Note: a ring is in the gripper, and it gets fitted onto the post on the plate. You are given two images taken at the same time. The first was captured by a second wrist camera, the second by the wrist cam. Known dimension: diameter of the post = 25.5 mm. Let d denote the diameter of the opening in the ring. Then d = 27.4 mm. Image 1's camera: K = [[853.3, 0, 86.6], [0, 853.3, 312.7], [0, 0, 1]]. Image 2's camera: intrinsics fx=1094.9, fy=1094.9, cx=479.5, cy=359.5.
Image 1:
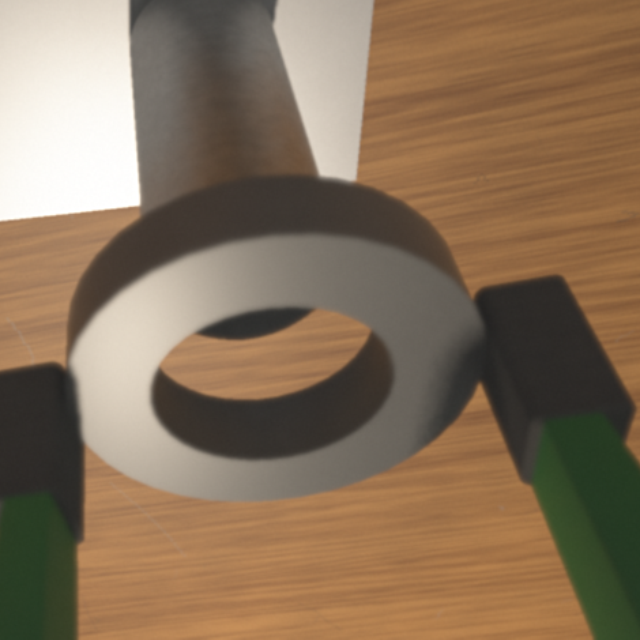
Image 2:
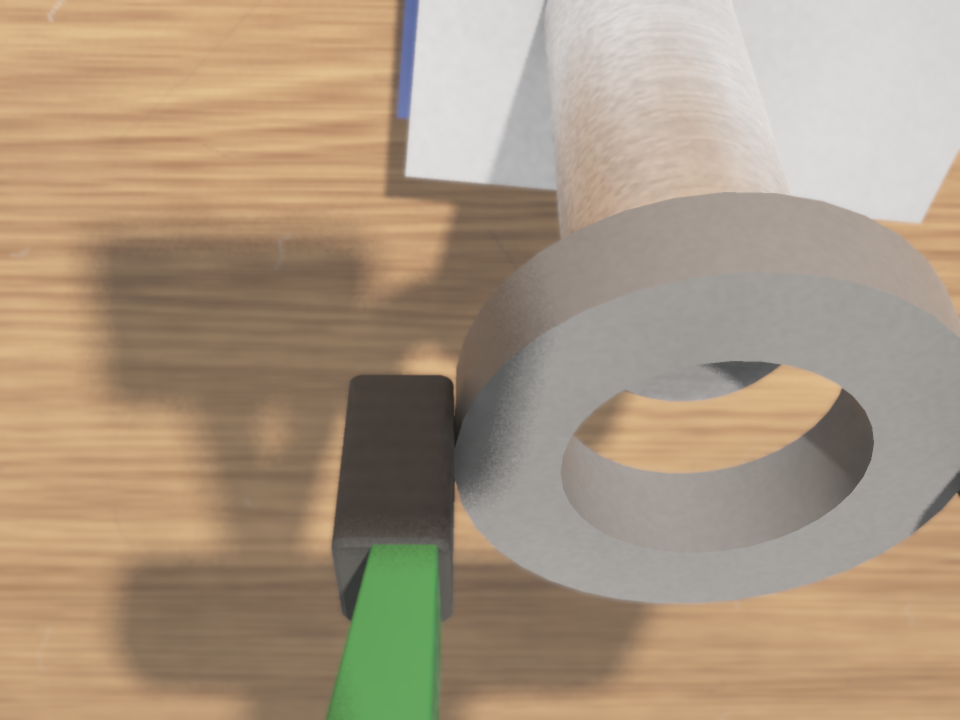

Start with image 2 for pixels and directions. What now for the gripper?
It's lined up and straight, so slide it straight on.
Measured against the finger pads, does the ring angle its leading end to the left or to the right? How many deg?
Left, 0.2°
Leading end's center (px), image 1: [258, 328]
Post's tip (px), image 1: [244, 283]
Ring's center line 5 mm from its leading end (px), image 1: [264, 359]
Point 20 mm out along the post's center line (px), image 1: [267, 408]
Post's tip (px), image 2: [695, 331]
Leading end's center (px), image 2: [699, 384]
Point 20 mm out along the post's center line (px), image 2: [725, 492]
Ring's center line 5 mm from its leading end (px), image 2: [707, 425]
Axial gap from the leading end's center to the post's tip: 8 mm
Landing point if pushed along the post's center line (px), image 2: [688, 328]
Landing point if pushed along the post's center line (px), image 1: [250, 285]
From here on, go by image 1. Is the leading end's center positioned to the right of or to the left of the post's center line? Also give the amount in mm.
Right, 1 mm
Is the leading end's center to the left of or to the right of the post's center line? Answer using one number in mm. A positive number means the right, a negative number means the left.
+1
